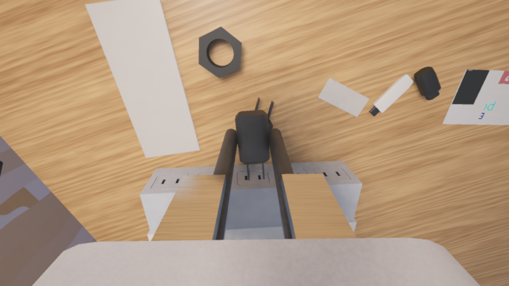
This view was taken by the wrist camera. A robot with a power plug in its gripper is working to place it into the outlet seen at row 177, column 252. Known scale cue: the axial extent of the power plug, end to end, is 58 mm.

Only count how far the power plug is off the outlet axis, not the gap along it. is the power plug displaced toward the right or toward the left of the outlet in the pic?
toward the right
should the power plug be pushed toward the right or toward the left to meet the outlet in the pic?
toward the left
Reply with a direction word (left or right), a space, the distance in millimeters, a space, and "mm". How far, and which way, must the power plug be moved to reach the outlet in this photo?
left 3.1 mm
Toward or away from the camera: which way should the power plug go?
Away from the camera
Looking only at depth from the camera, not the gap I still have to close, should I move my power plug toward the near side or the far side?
Toward the far side.
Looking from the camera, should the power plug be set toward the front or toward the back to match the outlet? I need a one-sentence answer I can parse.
It should be set toward the back.
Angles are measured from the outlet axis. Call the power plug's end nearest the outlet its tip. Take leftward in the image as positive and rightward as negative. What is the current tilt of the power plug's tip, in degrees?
-4°
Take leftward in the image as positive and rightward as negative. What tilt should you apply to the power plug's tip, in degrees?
4°
